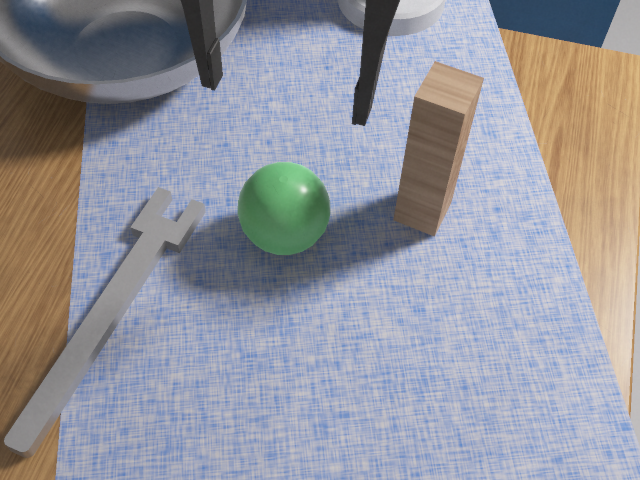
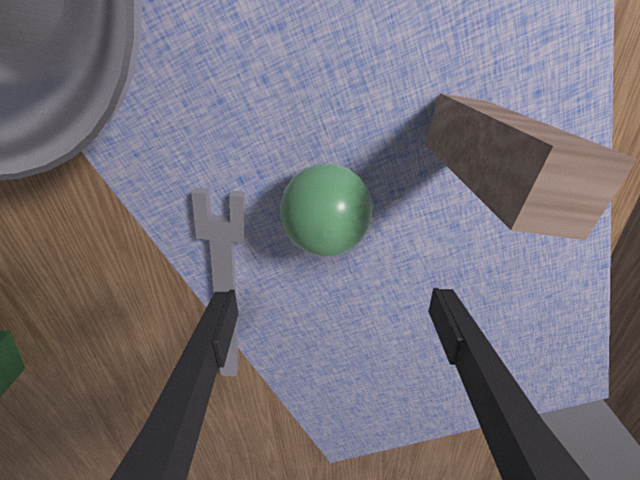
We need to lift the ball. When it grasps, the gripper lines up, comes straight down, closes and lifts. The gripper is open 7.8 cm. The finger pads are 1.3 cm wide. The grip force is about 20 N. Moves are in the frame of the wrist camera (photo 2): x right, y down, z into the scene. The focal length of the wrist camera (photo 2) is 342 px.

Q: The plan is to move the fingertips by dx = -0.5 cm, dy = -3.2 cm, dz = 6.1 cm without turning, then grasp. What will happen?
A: It slips out of the fingers as they lift.
